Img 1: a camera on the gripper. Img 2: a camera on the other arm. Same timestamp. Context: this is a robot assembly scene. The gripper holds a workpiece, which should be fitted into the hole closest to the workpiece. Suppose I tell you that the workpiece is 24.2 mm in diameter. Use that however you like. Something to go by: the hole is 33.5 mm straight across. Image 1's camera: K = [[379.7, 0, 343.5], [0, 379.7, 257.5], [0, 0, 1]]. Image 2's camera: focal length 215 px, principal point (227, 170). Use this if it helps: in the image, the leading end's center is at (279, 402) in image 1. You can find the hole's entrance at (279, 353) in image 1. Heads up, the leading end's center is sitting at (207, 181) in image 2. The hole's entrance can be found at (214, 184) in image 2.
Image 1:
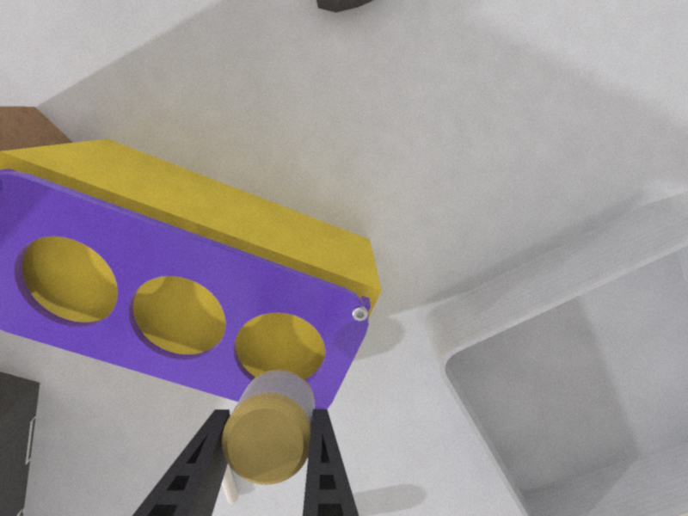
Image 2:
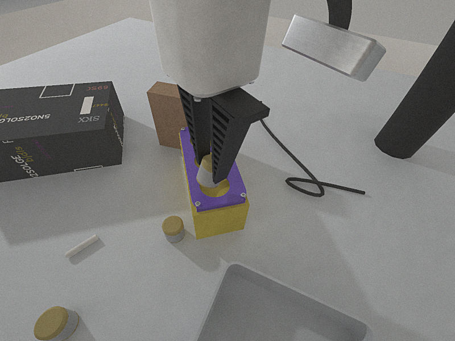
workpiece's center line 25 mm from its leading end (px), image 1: (267, 440)
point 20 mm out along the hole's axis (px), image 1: (270, 390)
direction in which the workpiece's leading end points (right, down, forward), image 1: [-0.03, -0.04, 1.00]
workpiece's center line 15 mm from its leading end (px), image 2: (211, 170)
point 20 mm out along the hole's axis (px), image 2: (214, 172)
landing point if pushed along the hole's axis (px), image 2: (207, 189)
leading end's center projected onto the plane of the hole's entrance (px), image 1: (285, 375)

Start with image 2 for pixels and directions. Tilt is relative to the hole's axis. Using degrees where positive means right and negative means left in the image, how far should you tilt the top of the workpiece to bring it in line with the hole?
-16°

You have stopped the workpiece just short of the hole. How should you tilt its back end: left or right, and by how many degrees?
Left, 16°

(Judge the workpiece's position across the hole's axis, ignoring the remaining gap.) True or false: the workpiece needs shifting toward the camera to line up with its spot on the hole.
False

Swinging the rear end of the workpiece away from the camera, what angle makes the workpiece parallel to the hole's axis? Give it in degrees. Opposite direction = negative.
-9

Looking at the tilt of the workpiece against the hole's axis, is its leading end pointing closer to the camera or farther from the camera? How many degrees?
closer, 9°
